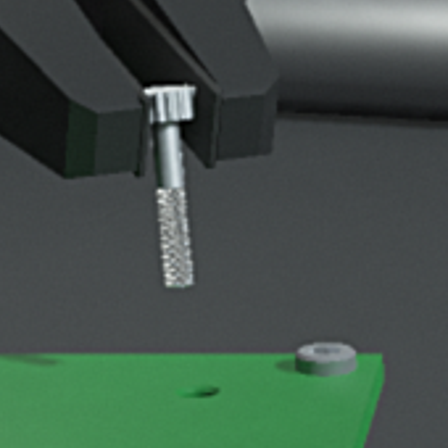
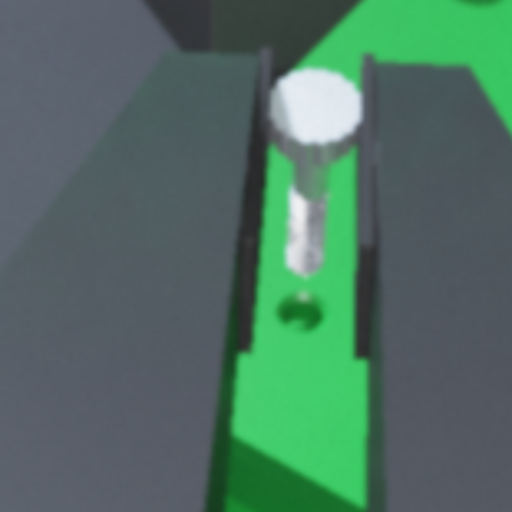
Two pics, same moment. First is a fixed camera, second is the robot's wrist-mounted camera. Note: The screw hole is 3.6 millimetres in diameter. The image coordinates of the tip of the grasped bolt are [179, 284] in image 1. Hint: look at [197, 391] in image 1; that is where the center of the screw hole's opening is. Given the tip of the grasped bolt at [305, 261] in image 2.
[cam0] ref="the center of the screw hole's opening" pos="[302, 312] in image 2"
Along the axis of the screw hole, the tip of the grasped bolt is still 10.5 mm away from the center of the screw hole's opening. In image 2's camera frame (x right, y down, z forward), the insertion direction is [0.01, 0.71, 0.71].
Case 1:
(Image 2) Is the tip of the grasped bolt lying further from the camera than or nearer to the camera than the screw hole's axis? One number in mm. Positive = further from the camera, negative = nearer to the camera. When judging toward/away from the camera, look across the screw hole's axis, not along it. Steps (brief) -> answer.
Image 2: bottom at [305, 261], screw hole at [302, 312]
Image 1: bottom at [179, 284], screw hole at [197, 391]
Let g be the gap along the axis, d the offset away from image 2's camera, and s the offset to the right in image 2
s ≈ 0.0 mm
In image 2 it looks 4.2 mm out along the axis: 0.66 g + 0.75 d = 4.2
In image 1 it looks 11.1 mm out along the axis: 0.96 g - 0.25 d - 0.1 s = 11.1
Solving: g = 10.6 mm, d = -3.7 mm
Answer: -3.7
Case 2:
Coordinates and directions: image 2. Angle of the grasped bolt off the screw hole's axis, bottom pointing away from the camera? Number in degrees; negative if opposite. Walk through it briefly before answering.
Bottom at [305, 261]
20 mm back along its center line: [314, 108]
If it were straight, that would be at [313, 85]
The difference has a component of 21.7 px nearer to the camera
At about 9.05 px/mm, that's 21.7 / 9.05 = 2.4 mm
Its back end leans asin(2.4 / 20) = 7° that way, so its bottom points further from the camera
Answer: 7
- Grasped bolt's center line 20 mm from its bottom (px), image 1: [161, 93]
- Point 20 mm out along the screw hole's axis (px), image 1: [189, 201]
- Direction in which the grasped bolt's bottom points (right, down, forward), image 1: [0.09, 0.99, 0.05]
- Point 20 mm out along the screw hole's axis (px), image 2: [310, 149]
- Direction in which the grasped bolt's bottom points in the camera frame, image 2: [0.01, 0.62, 0.79]
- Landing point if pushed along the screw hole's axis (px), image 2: [301, 344]
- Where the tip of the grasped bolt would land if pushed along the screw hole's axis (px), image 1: [183, 383]
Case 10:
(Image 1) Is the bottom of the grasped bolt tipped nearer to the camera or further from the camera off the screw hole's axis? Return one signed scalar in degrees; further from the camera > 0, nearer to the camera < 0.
-6
